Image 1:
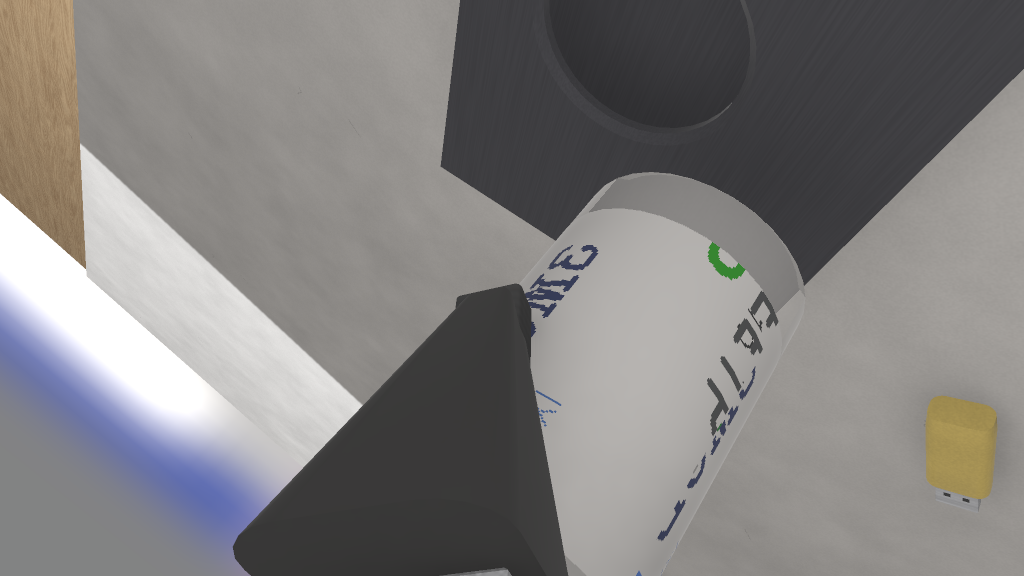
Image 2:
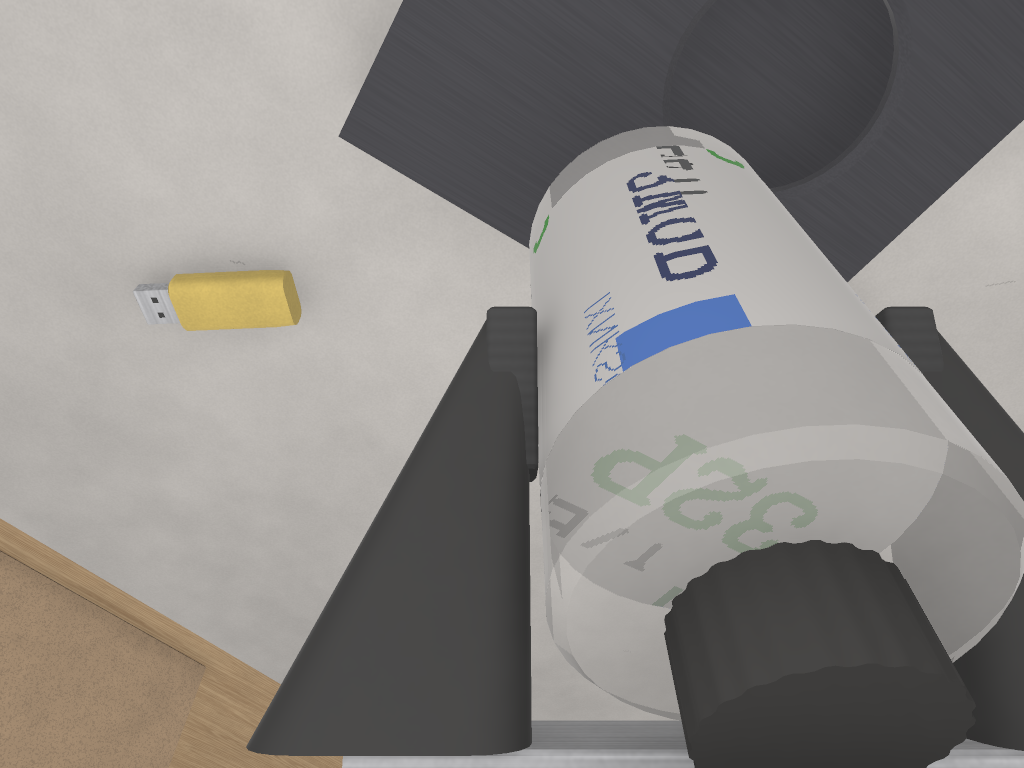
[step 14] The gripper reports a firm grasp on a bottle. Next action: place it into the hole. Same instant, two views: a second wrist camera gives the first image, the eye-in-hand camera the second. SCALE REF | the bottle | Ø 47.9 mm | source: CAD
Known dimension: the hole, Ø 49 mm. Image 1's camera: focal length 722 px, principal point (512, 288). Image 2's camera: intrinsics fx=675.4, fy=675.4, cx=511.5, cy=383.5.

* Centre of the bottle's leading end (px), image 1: (691, 262)
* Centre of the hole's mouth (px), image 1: (635, 42)
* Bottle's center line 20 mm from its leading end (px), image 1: (643, 330)
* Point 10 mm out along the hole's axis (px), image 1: (613, 66)
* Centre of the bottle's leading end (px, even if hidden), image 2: (646, 243)
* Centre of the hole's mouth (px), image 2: (784, 90)
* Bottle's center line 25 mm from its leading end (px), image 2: (668, 306)
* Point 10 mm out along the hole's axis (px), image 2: (799, 103)
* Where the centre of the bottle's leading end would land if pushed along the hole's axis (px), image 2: (626, 185)
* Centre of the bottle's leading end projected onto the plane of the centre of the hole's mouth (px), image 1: (748, 173)

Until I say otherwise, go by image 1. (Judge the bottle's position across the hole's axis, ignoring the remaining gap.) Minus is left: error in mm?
37 mm

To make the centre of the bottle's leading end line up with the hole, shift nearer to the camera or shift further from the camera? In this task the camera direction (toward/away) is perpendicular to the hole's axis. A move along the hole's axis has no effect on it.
Nearer

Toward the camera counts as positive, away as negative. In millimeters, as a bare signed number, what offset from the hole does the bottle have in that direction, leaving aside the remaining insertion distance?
-11

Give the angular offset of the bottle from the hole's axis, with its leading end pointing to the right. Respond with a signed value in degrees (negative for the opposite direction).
+1

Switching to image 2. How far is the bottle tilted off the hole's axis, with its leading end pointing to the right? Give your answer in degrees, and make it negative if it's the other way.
0
